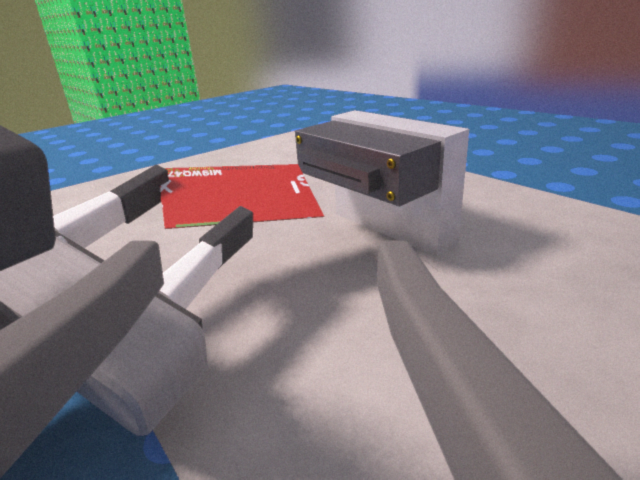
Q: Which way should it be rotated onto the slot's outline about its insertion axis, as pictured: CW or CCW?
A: CCW

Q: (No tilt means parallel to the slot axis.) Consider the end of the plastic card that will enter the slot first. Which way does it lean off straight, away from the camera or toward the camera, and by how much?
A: Toward the camera, 14°

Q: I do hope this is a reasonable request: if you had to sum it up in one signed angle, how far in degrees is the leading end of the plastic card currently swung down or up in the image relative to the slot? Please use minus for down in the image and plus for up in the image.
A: -15°

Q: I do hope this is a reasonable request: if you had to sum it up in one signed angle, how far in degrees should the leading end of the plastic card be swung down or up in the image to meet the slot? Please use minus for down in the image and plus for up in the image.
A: +15°

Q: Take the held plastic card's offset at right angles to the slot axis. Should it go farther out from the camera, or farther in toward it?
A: Farther in toward the camera, 2.4 mm.

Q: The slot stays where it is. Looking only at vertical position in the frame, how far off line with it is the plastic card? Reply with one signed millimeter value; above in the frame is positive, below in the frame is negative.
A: -6.0 mm
